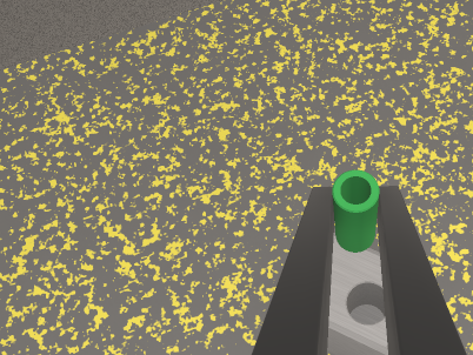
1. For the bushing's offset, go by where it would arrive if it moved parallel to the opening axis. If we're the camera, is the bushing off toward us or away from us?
away from us
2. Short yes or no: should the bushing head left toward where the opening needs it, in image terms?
No
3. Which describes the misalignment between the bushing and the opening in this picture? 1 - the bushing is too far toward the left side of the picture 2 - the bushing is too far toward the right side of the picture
1
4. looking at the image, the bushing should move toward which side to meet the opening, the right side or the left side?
the right side
